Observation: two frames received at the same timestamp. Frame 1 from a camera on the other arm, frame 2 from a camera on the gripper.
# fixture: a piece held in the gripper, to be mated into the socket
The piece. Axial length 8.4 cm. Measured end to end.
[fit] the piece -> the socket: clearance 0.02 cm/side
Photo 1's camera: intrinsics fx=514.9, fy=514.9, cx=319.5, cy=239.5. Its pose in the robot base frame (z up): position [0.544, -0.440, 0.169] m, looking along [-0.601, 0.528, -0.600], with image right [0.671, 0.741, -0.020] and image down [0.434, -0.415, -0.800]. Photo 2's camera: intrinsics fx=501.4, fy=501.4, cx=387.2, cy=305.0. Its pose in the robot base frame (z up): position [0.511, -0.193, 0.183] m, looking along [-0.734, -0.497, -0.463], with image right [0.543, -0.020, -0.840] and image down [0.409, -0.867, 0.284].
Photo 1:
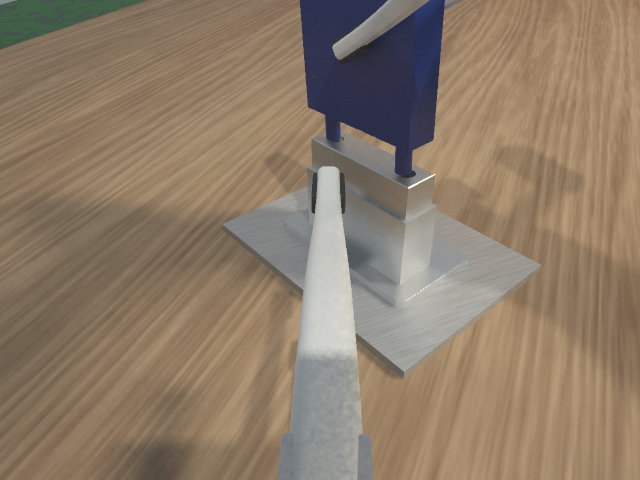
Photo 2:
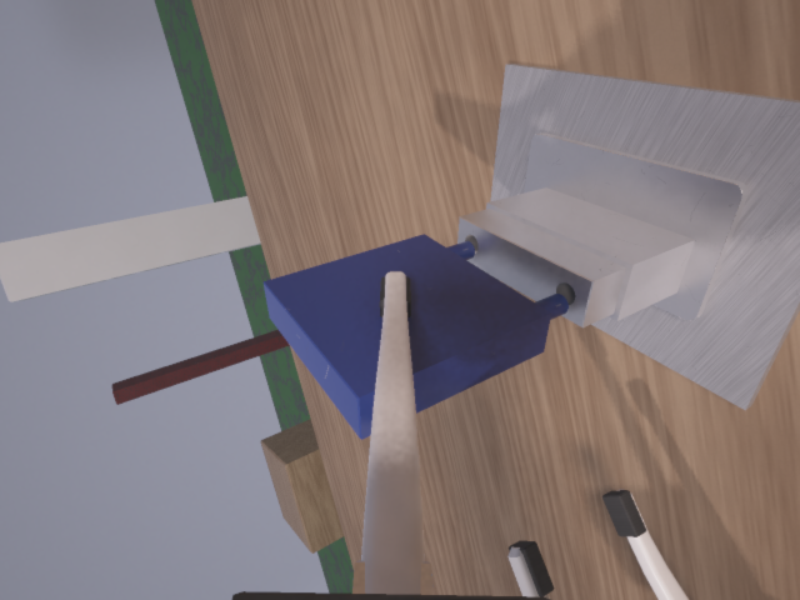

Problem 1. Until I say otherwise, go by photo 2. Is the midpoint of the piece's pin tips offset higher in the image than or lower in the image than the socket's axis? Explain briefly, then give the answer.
Tip at (511, 274), socket at (514, 266)
Gap along the axis ≈ 1.3 mm
Pushed straight in, it lands at (513, 273)
Its miss has a component of 5.8 px down in the image
Scale that way ≈ 2.67 px/mm
Offset = 5.8 / 2.67 = 2.2 mm
Answer: lower
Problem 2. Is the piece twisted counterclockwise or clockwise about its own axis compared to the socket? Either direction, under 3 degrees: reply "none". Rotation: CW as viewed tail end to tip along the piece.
none
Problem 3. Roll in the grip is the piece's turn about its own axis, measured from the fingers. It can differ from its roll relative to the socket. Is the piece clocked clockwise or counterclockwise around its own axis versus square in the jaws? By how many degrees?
clockwise, 1 degree
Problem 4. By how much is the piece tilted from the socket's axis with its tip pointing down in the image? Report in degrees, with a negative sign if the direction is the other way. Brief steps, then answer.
Tip at (511, 274)
50 mm back along its center line: (398, 315)
If it were straight, that would be at (400, 312)
The difference has a component of 2.3 px down in the image
At about 3.04 px/mm, that's 2.3 / 3.04 = 0.8 mm
Its tail end leans asin(0.8 / 50) = 1° that way, so its tip points up in the image
Answer: -1
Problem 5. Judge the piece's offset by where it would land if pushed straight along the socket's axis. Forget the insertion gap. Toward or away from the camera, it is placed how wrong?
Too far away from the camera
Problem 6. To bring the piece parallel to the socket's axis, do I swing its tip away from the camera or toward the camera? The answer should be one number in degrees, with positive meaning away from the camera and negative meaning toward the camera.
2
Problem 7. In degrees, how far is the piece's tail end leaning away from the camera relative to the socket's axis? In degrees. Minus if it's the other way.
2
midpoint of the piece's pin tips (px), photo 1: (366, 154)
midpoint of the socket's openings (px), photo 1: (369, 154)
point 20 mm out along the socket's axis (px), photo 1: (371, 115)
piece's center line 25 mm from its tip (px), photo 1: (365, 104)
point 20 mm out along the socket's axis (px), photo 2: (473, 280)
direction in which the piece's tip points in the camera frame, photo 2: [0.85, -0.30, 0.43]
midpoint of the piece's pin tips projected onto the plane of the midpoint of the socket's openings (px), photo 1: (366, 156)
